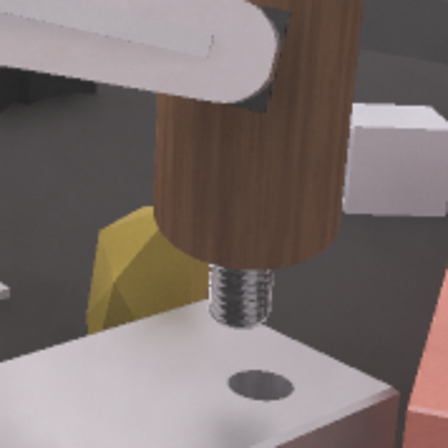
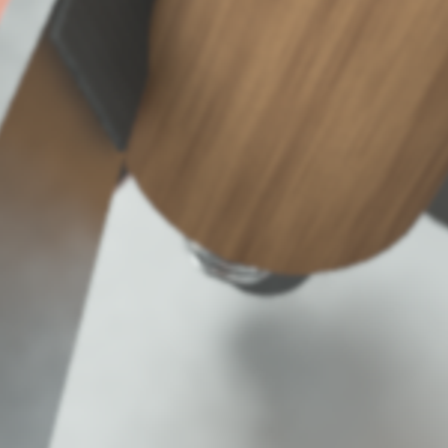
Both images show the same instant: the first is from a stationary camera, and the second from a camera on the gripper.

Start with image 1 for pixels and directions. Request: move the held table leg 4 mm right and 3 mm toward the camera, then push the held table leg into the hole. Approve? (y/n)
No. Tilt the held table leg's top 17° away from the camera, pivoting on its tip. Then make that move, and guide it straight in.
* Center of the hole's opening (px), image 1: (260, 385)
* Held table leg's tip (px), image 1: (239, 310)
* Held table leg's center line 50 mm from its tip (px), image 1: (259, 33)
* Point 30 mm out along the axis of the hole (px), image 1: (276, 204)
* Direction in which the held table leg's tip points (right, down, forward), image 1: [-0.03, 0.86, 0.50]
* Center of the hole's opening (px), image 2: (269, 252)
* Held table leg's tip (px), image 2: (233, 242)
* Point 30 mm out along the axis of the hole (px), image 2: (250, 95)
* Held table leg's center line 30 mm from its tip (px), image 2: (317, 71)
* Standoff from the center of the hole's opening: 11 mm
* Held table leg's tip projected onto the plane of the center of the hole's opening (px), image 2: (240, 292)
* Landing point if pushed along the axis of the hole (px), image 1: (234, 373)
